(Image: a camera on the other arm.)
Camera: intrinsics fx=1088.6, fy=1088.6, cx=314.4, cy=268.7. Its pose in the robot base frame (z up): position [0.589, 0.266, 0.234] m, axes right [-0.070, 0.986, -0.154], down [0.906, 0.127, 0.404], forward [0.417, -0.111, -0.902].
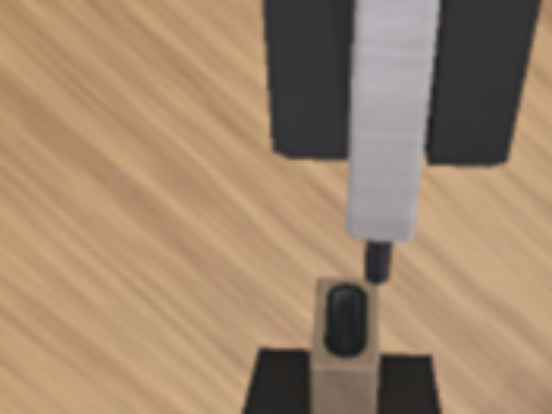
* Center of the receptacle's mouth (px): x=346, y=319
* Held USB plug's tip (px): x=378, y=256
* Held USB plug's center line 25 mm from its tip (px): x=396, y=24
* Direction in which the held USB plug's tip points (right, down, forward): [-0.02, 0.72, 0.69]
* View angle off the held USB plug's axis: 47 degrees
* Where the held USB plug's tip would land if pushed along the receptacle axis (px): x=373, y=327
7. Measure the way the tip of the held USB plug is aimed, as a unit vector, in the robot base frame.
[0.94, 0.00, -0.33]
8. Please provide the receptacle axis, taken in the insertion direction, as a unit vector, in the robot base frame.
[0.93, 0.00, -0.37]
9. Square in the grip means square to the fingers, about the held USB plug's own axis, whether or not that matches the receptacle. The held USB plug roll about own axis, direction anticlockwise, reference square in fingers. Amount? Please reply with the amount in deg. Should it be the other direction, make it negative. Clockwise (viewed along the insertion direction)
-3
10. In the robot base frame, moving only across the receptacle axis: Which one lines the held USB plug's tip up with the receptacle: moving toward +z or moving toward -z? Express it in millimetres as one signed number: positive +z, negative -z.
-0.5
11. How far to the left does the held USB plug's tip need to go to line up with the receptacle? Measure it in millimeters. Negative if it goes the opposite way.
2.8
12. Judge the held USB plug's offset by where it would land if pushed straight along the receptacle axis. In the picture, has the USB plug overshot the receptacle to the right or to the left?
It has overshot to the right.
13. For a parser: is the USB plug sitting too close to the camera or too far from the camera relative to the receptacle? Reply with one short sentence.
It is too close to the camera.
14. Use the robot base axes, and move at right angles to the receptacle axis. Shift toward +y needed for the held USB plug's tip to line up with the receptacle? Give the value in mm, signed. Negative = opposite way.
-2.8
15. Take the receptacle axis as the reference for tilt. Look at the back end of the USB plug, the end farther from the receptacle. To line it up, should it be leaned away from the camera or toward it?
Toward it
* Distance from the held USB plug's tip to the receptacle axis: 2.9 mm
